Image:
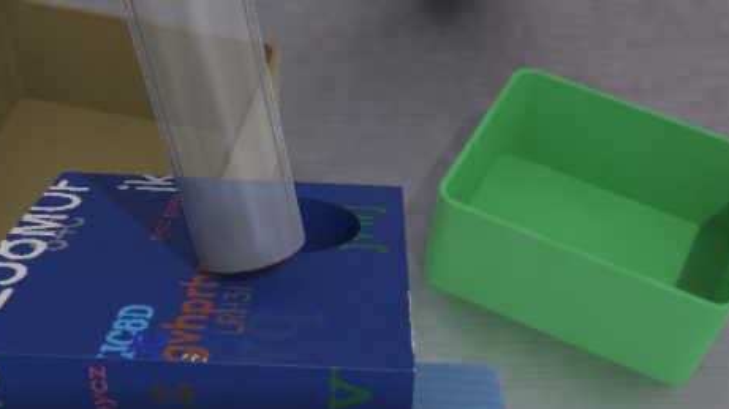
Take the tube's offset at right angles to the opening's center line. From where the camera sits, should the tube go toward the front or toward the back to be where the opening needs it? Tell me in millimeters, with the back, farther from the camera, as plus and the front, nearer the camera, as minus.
+10.3 mm
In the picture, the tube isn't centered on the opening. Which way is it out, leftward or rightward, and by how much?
Leftward, 2.9 mm
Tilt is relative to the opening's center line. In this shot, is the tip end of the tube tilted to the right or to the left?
It's tilted to the right.
